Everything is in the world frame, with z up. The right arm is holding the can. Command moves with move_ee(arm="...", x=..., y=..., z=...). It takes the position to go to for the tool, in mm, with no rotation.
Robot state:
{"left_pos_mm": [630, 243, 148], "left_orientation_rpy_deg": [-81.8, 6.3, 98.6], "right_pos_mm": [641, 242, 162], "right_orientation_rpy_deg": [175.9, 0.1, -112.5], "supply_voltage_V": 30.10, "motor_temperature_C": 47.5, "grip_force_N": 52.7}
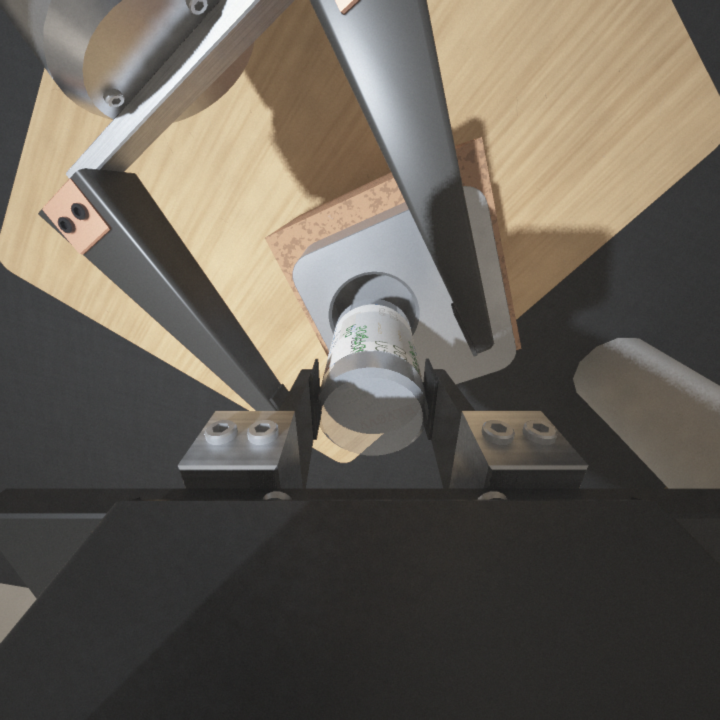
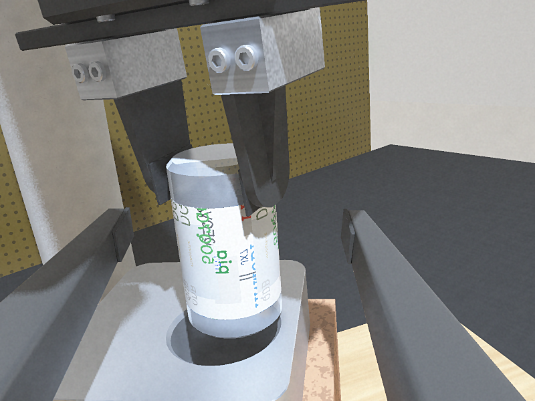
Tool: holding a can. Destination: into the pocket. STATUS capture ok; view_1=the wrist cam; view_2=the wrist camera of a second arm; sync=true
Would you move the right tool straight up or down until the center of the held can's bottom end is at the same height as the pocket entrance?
move_ee(arm="right", x=641, y=242, z=161)
